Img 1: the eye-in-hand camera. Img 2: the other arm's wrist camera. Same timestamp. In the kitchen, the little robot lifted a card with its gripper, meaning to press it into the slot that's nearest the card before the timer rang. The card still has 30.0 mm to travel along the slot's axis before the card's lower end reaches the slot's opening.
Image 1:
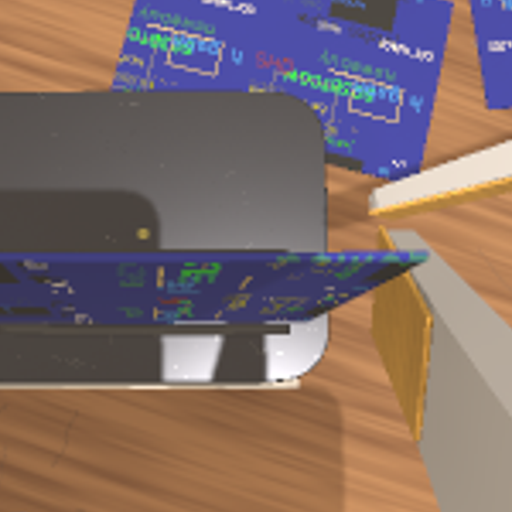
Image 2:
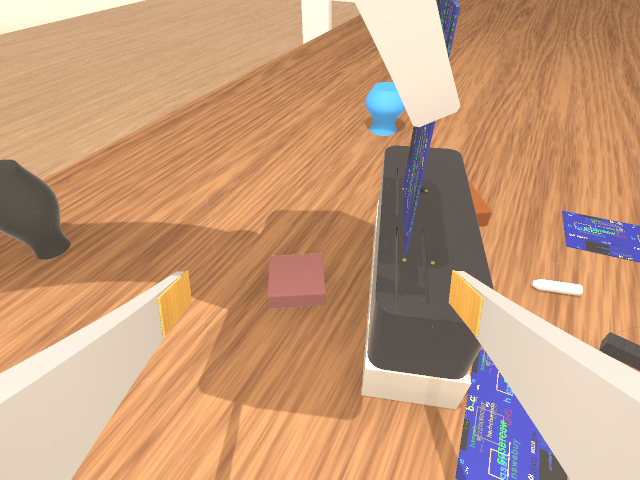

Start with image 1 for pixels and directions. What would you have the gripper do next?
It's lined up and straight, so slide it straight in.
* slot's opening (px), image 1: [143, 330]
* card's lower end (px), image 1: [143, 320]
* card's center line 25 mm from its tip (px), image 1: [143, 308]
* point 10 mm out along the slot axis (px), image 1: [143, 327]
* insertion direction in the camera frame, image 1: [0.01, 0.19, 0.98]
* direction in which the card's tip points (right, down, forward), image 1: [0.01, 0.19, 0.98]
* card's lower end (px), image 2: [405, 214]
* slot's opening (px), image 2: [396, 259]
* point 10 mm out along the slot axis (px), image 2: [399, 245]
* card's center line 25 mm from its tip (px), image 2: [414, 166]
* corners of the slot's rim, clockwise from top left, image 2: [396, 227], [398, 227], [397, 298], [394, 298]
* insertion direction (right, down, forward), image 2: [0.02, 0.72, 0.70]
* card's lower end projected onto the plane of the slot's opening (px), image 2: [396, 259]
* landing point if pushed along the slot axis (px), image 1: [143, 331]
